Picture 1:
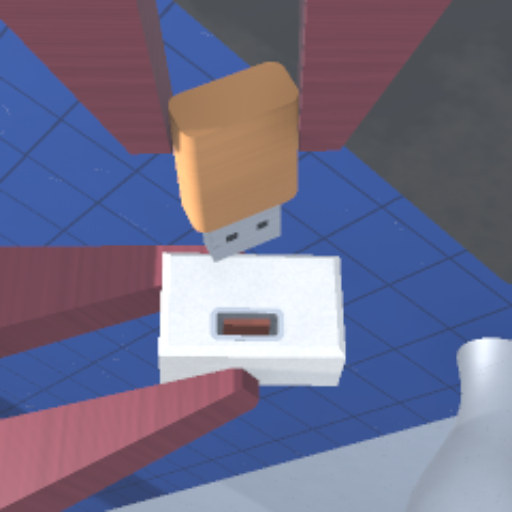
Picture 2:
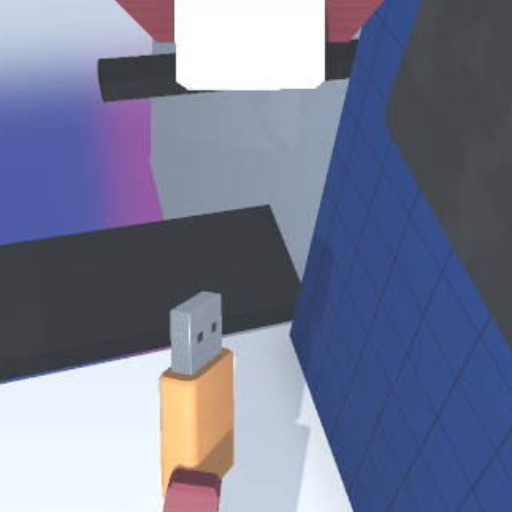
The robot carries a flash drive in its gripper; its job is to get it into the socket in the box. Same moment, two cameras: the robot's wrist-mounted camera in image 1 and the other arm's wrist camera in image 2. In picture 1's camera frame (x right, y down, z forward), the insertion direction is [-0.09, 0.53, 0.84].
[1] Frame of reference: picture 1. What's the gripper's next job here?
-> Swing the flash drive's tail end 4 degrees right, pivoting on its tip. Twist it 25 degrees clockwise, as seen from its tail end. Shift the flash drive 2.3 mm right and 6.3 mm away from the camera. Then slide it straight in.
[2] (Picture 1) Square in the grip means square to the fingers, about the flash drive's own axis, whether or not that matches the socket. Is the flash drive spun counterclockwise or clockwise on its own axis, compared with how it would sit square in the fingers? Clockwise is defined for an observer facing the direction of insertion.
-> Counterclockwise
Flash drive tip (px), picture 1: [242, 239]
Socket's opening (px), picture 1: [247, 324]
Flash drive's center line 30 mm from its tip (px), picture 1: [235, 124]
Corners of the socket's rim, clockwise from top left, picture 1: [216, 312], [277, 313], [278, 335], [215, 335]
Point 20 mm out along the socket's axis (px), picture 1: [252, 276]
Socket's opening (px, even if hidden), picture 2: [224, 78]
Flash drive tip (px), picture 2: [196, 301]
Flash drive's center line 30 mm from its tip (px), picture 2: [199, 451]
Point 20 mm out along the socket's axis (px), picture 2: [226, 181]
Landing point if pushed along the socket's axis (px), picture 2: [190, 80]
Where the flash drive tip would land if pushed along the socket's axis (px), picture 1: [233, 351]
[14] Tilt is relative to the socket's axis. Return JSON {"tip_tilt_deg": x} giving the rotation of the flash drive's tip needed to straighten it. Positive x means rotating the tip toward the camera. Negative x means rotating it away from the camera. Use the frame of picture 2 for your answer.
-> {"tip_tilt_deg": 4}
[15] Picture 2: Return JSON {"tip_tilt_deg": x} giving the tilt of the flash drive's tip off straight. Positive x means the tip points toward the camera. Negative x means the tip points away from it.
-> {"tip_tilt_deg": -4}
